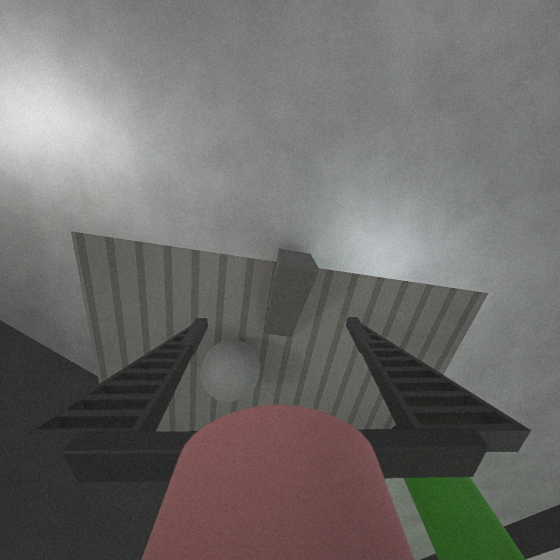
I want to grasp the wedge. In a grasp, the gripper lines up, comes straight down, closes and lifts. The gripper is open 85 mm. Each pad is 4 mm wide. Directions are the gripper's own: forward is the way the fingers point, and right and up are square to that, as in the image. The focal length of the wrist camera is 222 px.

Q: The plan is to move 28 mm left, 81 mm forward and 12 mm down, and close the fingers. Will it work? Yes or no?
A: No

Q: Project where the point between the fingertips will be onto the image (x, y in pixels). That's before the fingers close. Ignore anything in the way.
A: (248, 287)

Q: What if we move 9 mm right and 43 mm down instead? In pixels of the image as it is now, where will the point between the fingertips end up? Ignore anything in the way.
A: (290, 376)

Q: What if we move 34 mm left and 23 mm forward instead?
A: (229, 305)

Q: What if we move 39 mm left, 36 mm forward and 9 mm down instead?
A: (227, 307)

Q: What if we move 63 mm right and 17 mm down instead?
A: (374, 344)

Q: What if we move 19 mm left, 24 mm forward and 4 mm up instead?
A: (250, 298)

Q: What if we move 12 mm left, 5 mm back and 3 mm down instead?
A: (256, 332)

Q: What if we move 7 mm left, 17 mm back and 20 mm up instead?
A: (264, 306)

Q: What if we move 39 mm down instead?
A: (277, 371)
